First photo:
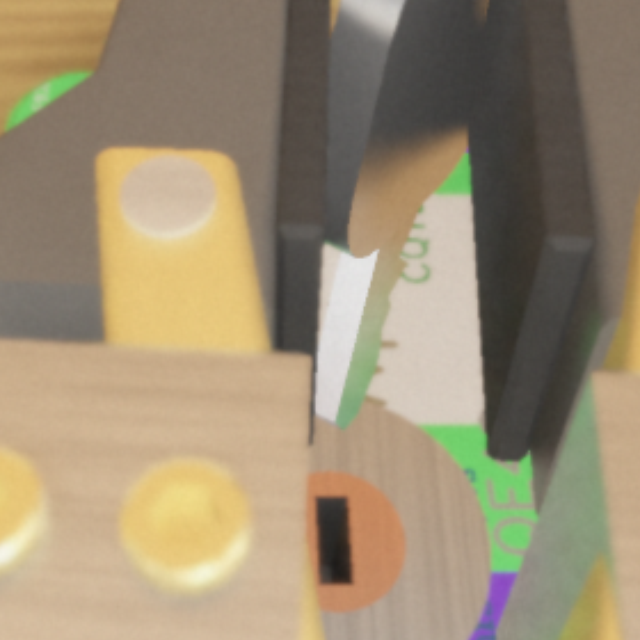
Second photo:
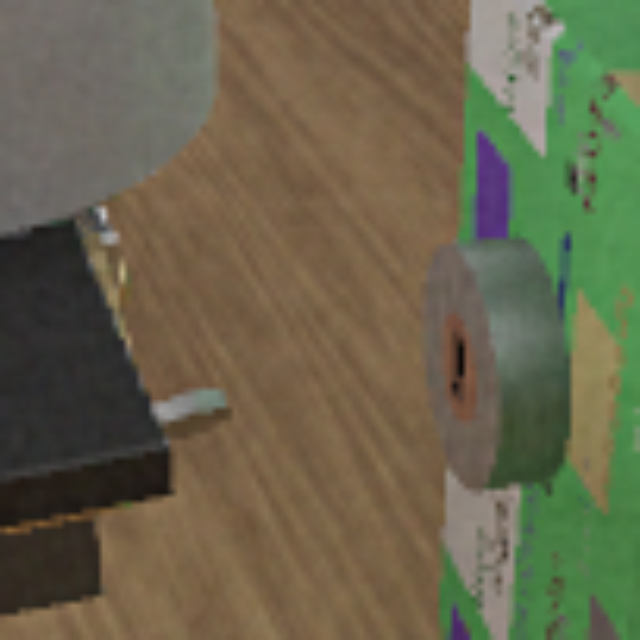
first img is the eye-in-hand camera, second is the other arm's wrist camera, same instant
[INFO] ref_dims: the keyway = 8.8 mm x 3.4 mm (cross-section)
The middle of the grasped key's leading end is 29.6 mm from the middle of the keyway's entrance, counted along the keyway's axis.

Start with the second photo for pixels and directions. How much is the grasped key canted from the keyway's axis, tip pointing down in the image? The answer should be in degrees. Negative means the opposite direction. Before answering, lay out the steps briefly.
Tip at (227, 402)
10 mm back along its center line: (149, 432)
If it were straight, that would be at (144, 412)
The difference has a component of 20.4 px down in the image
At about 8.45 px/mm, that's 20.4 / 8.45 = 2.4 mm
Its tail end leans asin(2.4 / 10) = 14° that way, so its tip points up in the image
So: -14
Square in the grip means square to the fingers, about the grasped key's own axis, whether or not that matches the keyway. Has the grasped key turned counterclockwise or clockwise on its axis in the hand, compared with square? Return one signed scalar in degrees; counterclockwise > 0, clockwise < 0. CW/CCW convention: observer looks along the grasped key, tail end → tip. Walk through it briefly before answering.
Across its tip, its midline runs from (224, 393) to (230, 412)
Square in the fingers, that would run from (225, 395) to (228, 409)
So it's rolled about 27° clockwise
So: -27
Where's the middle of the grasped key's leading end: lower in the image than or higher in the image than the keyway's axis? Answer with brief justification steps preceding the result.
Tip at (227, 402), keyway at (459, 368)
Gap along the axis ≈ 29.6 mm
Pushed straight in, it lands at (465, 373)
Its miss has a component of 5.5 px down in the image
Scale that way ≈ 8.2 px/mm
Offset = 5.5 / 8.2 = 0.7 mm
So: lower
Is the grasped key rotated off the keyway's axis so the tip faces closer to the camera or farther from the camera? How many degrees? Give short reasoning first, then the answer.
If it were straight, the grasped key would be seen about 79° from end-on
It's seen about 97° from end-on
Its tail end leans 97 - 79 = 18° farther from the camera, so its tip points closer to the camera
So: closer, 18°
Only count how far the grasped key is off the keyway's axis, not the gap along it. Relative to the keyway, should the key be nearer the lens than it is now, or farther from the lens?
Farther
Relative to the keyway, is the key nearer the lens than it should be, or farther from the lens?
Nearer
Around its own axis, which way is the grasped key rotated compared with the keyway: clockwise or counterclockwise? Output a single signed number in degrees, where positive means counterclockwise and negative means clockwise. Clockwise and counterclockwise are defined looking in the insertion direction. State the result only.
-34
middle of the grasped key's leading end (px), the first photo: (336, 415)
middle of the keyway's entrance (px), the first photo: (333, 539)
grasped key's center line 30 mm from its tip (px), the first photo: (419, 88)
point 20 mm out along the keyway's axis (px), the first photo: (354, 455)
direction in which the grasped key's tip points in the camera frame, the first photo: [-0.13, 0.85, 0.52]
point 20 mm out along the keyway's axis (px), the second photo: (300, 387)
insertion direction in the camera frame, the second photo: [0.97, -0.12, 0.20]
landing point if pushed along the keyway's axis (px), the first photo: (308, 547)
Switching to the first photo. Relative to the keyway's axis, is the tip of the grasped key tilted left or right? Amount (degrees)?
left, 1°
